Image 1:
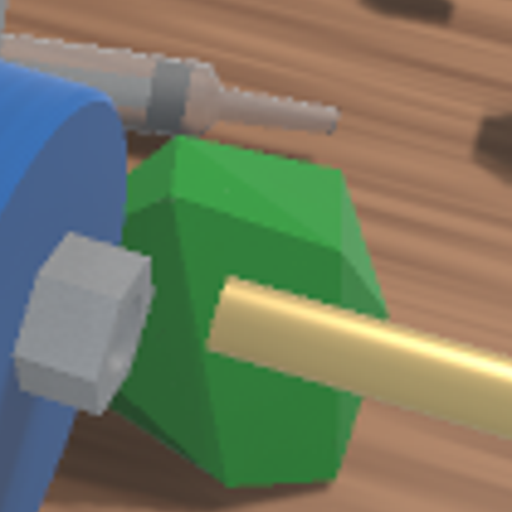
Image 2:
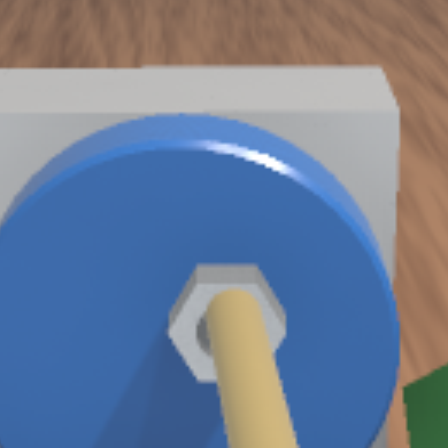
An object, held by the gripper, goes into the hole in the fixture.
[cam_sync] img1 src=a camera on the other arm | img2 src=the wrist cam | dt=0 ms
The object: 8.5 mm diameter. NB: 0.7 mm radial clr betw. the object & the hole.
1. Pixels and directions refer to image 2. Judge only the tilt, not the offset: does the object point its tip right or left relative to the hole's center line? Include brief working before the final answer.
Tip at [233, 315]
30 mm back along its center line: [251, 394]
If it were straight, that would be at [234, 389]
The difference has a component of 17.3 px right
At about 7.39 px/mm, that's 17.3 / 7.39 = 2.3 mm
Its rear end leans asin(2.3 / 30) = 4° that way, so its tip points left
Answer: Left
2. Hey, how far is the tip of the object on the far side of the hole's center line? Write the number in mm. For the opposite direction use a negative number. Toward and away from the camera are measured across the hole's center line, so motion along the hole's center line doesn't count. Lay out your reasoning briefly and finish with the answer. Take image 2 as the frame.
Image 2: tip at [233, 315], hole at [227, 333]
Image 1: tip at [218, 313], hole at [125, 337]
Let g be the gap along the axis, d the offset away from image 2's camera, and s the offset to the right in image 2
s ≈ 1.0 mm
In image 2 it looks -2.7 mm out along the axis: 0.34 g + 0.94 d - 0.01 s = -2.7
In image 1 it looks 8.8 mm out along the axis: 0.98 g + 0.12 d + 0.16 s = 8.8
Solving: g = 9.6 mm, d = -6.3 mm
Answer: -6.3
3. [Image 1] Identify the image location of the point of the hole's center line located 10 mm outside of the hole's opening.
[209, 364]
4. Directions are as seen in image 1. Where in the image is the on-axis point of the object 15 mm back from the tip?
[352, 352]
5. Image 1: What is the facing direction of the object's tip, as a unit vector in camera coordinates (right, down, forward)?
[-0.93, -0.30, 0.21]
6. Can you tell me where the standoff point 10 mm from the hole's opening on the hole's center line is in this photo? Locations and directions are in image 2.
[227, 355]
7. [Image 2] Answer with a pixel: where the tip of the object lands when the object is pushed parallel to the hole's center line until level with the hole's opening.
[233, 294]
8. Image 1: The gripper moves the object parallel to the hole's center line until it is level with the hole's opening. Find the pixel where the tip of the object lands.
[136, 286]
